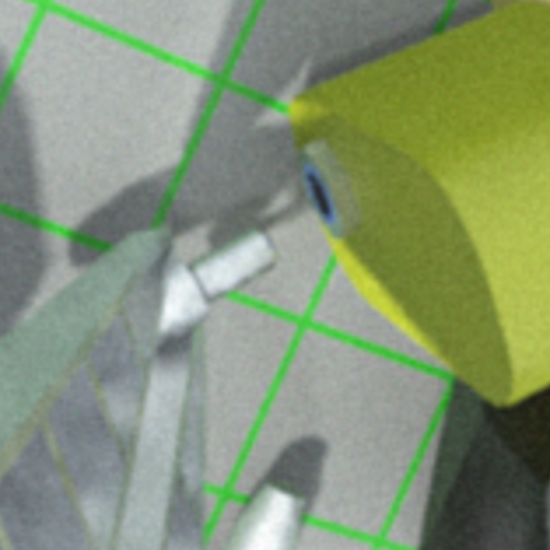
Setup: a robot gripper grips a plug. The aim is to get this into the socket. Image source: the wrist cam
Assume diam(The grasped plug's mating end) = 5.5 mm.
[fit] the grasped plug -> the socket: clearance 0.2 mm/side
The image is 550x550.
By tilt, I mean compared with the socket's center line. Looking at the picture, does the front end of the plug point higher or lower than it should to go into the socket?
higher

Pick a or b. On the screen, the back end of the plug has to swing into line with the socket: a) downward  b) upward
b

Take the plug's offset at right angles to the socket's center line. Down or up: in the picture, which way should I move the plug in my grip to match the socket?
up

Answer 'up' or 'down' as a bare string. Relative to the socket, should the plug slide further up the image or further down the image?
up
